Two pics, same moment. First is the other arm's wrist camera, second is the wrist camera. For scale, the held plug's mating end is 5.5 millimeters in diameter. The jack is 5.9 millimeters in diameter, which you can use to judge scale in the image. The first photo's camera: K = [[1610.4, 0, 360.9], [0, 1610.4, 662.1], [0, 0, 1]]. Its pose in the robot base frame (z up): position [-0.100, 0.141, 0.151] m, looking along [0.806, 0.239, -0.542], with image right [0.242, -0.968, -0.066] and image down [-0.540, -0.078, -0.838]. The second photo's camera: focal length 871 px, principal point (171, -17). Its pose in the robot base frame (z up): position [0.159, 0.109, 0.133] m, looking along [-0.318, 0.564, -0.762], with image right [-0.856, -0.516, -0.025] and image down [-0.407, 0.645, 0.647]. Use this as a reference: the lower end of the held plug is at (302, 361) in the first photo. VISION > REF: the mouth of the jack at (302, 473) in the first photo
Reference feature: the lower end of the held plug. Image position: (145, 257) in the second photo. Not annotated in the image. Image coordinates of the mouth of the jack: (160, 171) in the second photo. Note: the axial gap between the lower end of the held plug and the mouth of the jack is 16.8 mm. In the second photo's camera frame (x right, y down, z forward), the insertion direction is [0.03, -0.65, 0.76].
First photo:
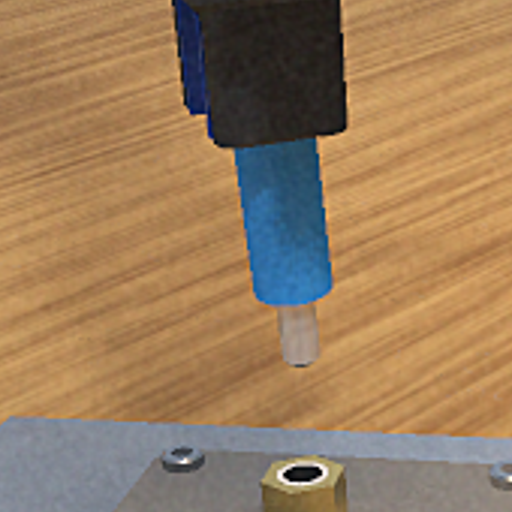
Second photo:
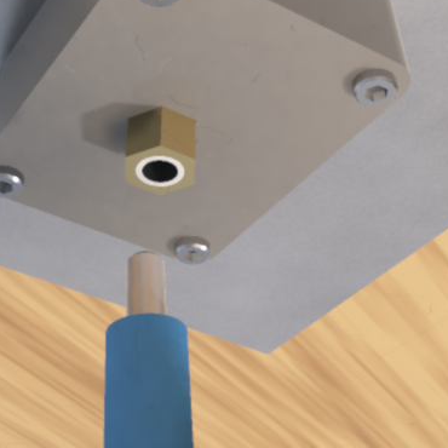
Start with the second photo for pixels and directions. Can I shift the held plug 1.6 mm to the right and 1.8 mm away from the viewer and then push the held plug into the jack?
No. Swing the held plug's tail end 4° to the left and 3° toward the viewer, pivoting on its tip. Then make that move, and push it straight in.
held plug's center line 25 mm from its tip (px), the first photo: (281, 190)
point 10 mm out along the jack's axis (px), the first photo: (296, 411)
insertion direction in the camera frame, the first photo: [0.07, 0.84, 0.54]
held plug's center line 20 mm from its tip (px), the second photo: (147, 401)
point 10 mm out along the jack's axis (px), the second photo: (157, 225)
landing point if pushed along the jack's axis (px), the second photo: (150, 163)
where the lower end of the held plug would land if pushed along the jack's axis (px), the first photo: (312, 467)

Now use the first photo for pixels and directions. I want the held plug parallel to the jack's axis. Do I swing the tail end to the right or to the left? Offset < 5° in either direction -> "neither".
neither
